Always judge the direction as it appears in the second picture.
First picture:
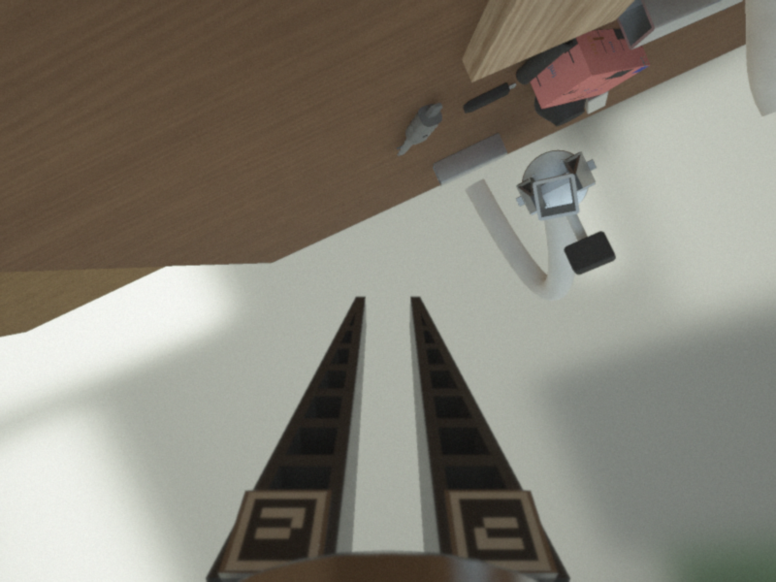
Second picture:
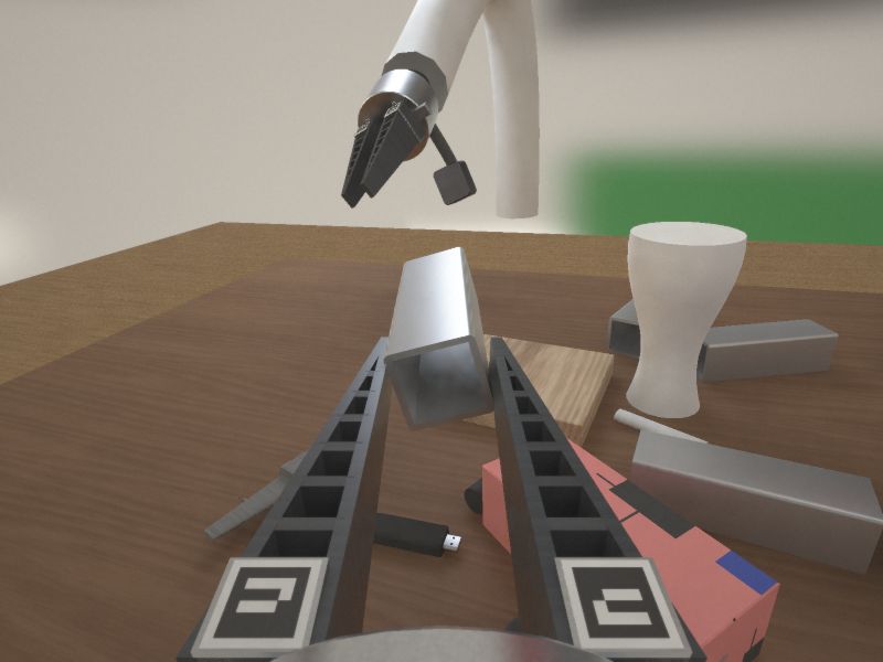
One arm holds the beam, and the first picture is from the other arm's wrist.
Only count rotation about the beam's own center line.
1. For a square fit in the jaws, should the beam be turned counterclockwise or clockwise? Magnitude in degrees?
16° clockwise
